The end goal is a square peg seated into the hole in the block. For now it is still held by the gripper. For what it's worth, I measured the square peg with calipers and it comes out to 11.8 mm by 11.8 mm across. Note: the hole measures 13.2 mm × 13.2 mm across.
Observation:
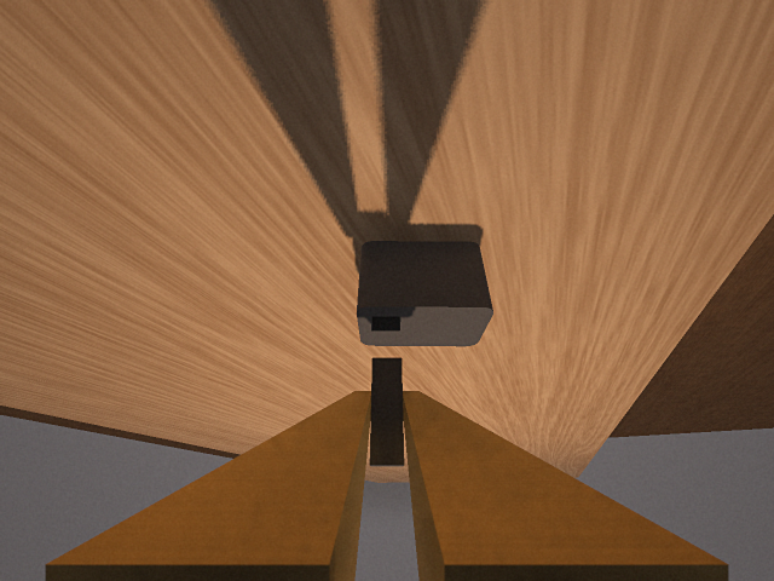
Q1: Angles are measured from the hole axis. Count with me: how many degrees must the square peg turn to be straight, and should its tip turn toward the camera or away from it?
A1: 4 degrees, away from the camera.

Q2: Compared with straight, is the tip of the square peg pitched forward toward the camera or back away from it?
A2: The tip is pitched forward toward the camera.

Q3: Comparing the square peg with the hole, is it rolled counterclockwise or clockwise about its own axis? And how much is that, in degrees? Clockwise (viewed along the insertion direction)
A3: 0 degrees

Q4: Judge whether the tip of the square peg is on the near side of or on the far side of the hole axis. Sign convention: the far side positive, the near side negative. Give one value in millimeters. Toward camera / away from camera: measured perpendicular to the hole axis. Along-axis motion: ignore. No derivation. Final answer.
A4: -1

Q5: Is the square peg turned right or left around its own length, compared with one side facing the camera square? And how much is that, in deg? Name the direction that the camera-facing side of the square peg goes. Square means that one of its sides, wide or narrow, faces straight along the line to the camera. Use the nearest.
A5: 0 degrees

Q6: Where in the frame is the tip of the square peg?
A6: (387, 362)

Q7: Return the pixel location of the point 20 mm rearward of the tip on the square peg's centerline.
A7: (387, 413)

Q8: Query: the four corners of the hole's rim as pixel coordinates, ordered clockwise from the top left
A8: (370, 316), (400, 316), (399, 331), (371, 330)

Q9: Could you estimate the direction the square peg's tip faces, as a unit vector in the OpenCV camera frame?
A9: [0.00, -0.86, 0.51]

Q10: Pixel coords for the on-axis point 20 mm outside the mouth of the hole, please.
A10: (385, 366)

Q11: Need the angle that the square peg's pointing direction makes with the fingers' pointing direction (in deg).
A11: 59

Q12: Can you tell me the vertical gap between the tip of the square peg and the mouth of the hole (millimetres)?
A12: 18

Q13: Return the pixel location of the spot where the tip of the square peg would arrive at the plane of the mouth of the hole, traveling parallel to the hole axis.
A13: (387, 323)
